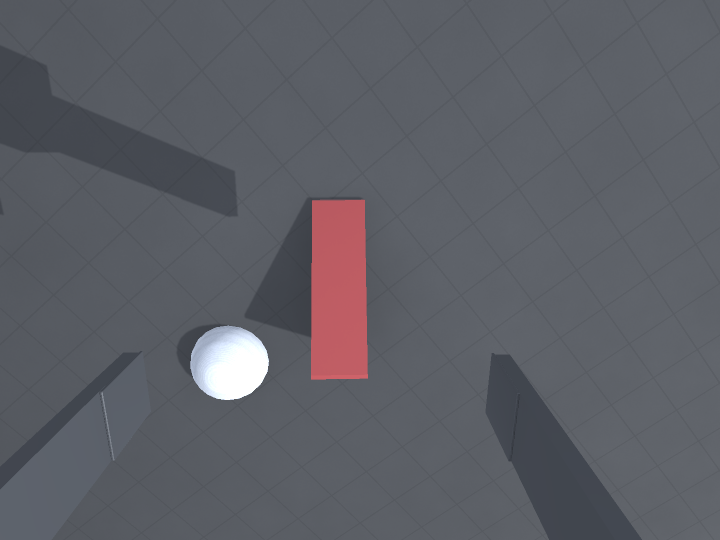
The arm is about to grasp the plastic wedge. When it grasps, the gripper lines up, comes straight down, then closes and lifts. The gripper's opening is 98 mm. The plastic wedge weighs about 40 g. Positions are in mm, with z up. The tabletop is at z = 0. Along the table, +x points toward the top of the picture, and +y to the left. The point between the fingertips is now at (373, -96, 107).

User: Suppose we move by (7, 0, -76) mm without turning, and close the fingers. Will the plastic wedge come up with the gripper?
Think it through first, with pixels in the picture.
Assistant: Open fingertips: (221, 277) and (441, 279)
Their height above the table: 31 mm
Way in: clear.
Between the pads: nothing. They close 7 mm short of it.
Answer: No.
